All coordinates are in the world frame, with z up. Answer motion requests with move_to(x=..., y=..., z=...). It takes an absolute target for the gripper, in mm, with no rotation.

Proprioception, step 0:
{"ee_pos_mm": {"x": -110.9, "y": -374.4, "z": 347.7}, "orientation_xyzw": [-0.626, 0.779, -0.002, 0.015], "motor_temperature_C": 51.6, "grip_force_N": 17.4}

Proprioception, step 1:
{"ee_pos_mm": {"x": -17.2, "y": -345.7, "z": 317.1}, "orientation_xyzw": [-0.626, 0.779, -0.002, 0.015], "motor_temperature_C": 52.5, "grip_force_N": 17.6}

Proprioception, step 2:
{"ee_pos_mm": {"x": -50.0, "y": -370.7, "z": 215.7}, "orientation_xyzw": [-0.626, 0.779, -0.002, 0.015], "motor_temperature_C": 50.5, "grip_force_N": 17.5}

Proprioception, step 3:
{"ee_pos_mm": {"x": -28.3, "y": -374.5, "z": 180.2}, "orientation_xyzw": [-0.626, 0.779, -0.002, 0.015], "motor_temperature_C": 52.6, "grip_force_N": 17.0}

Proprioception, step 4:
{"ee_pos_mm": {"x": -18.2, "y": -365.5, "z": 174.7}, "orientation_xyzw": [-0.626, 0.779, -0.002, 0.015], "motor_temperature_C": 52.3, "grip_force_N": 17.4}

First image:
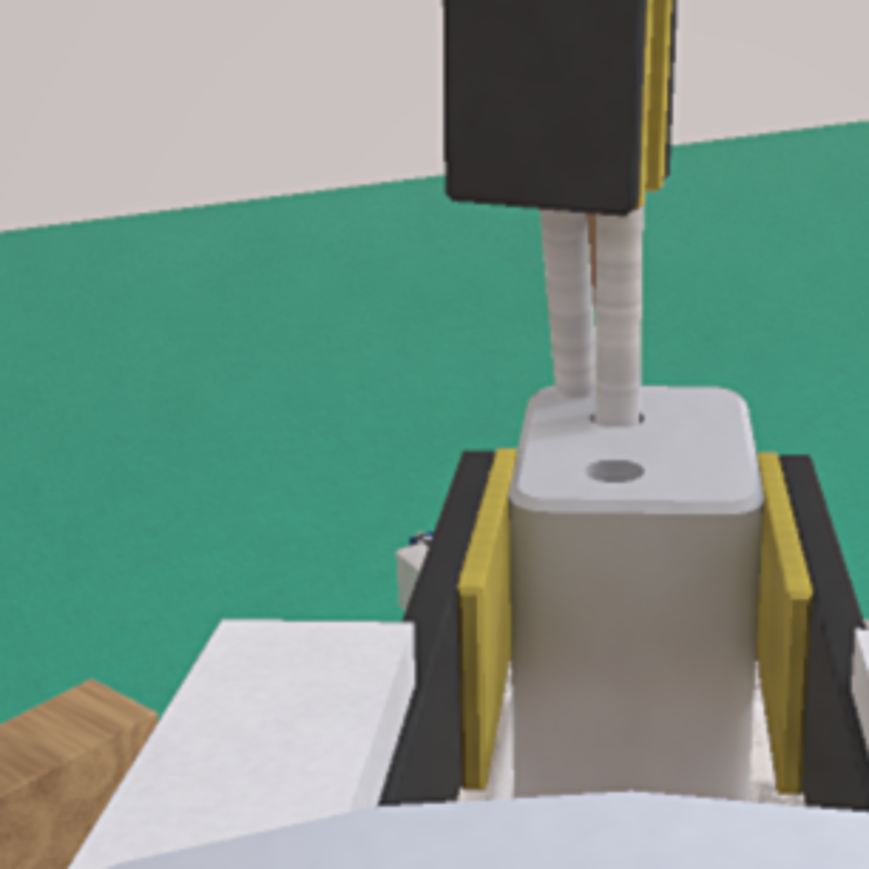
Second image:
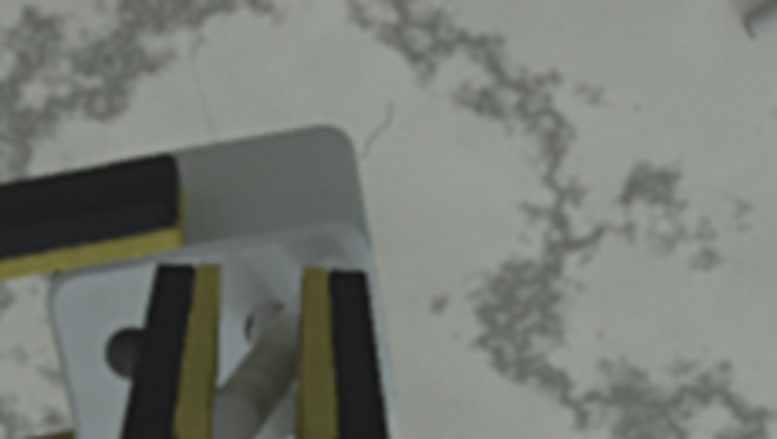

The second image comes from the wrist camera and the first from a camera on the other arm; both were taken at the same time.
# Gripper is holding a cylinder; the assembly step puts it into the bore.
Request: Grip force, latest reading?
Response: 17.4 N
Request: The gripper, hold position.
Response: move_to(x=-18.2, y=-365.5, z=174.7)
